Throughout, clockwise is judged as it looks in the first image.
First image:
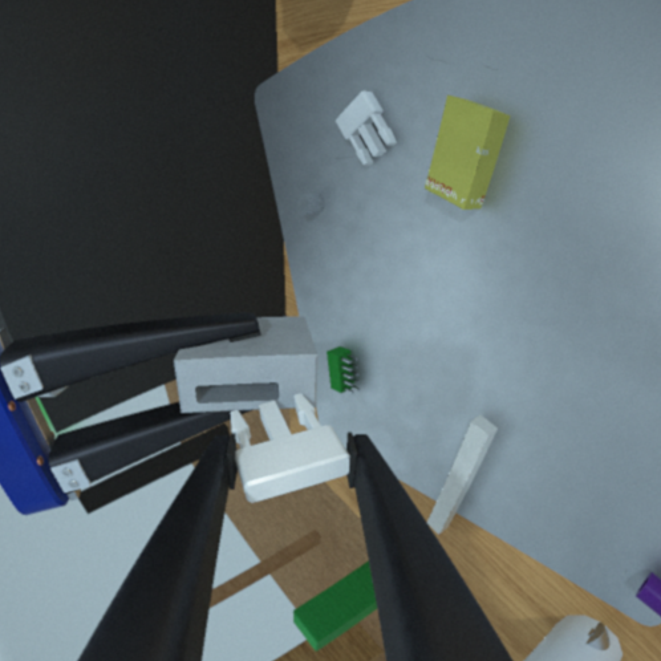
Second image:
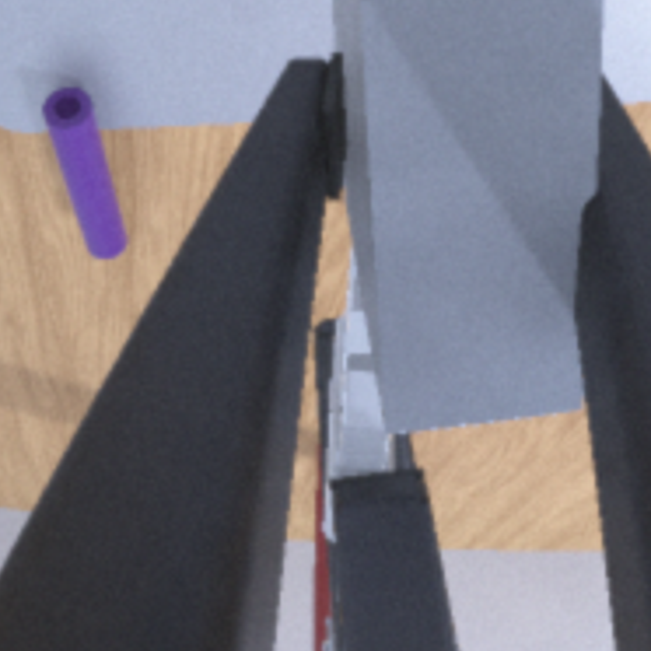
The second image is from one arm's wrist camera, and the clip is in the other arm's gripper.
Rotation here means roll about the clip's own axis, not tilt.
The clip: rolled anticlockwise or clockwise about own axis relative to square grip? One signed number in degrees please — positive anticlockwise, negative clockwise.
5.8
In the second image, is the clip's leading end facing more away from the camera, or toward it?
Toward
